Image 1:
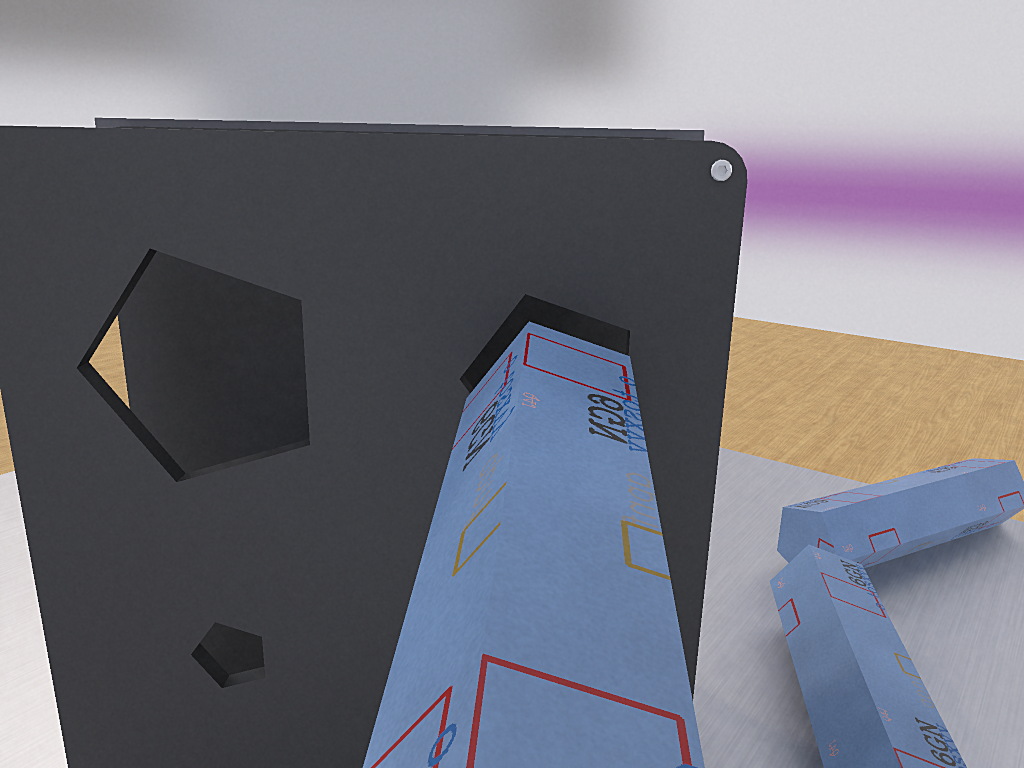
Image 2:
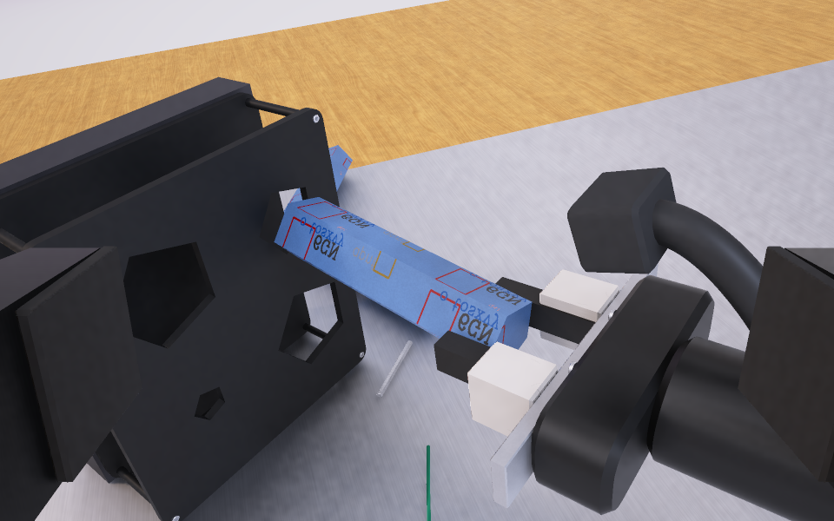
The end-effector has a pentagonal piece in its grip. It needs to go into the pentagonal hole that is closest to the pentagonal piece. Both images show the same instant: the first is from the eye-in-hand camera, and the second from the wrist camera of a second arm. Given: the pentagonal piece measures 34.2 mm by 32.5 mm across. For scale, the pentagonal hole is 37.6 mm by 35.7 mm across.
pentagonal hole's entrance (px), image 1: (551, 381)
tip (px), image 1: (554, 402)
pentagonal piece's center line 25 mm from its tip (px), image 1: (551, 461)
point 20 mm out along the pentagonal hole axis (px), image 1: (553, 412)
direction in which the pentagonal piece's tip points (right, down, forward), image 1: [0.07, -0.40, 0.91]
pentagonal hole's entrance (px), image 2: (287, 219)
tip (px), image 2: (300, 225)
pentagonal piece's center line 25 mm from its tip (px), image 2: (334, 244)
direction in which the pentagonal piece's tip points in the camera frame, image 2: [-0.77, -0.39, 0.50]
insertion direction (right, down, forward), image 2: [-0.78, -0.29, 0.55]
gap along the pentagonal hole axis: 8.9 mm
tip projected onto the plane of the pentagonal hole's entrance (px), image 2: (289, 221)
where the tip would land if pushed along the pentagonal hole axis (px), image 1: (553, 388)
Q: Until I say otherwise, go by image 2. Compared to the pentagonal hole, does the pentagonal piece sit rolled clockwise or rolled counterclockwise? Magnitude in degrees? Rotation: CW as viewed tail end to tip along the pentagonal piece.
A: 0°
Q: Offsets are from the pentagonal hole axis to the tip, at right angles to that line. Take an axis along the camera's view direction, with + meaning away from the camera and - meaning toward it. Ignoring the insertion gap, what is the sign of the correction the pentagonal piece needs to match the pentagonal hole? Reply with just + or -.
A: -
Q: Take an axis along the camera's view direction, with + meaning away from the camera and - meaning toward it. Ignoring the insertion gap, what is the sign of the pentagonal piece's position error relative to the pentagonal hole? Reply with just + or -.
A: +
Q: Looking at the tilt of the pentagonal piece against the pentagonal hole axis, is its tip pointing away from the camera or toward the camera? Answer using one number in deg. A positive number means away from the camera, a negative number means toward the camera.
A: -3
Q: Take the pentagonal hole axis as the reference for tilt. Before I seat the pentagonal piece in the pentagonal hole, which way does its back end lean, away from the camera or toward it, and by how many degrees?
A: Away from the camera, by 3 degrees.
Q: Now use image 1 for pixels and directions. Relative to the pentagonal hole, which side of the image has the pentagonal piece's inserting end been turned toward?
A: Right
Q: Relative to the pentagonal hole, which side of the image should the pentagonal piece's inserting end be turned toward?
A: Left
